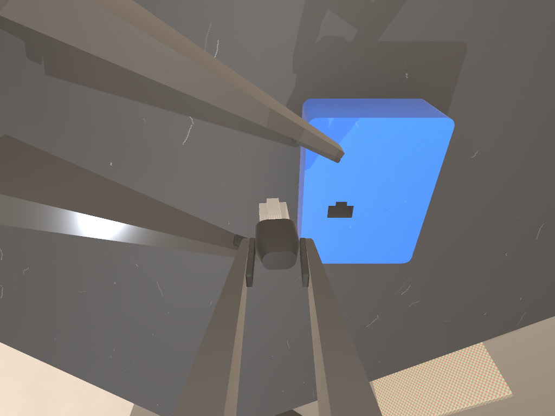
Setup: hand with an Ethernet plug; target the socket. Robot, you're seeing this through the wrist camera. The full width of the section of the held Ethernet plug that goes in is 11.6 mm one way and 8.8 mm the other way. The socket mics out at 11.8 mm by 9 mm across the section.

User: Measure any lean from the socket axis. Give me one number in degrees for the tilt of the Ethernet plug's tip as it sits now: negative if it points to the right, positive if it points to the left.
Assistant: +4.9°
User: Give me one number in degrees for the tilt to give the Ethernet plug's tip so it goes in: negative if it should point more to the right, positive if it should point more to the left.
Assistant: -4.9°
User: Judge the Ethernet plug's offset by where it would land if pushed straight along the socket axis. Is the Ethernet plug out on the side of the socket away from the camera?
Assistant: No
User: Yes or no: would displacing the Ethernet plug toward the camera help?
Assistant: No
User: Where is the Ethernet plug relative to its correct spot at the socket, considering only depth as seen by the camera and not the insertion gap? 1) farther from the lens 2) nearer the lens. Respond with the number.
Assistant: 2
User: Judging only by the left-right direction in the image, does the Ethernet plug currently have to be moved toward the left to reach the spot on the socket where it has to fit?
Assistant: No
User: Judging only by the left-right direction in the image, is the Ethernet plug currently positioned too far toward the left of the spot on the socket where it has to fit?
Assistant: Yes
